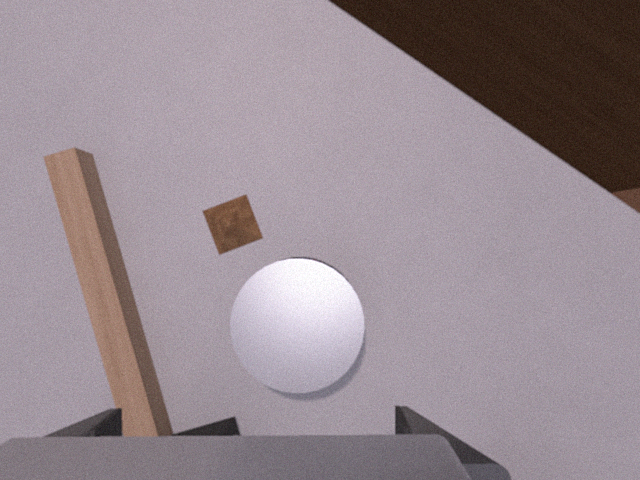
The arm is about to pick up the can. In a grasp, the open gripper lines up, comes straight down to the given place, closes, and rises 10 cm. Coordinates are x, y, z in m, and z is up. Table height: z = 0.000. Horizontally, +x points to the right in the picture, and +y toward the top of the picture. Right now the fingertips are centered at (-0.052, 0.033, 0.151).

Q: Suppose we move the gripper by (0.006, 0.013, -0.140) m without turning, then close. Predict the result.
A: It's held firmly, and lifts cleanly.

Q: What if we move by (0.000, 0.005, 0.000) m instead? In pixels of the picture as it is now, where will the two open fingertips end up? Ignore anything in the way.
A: (122, 414) and (394, 412)

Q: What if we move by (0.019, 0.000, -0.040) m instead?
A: (206, 389) and (421, 388)
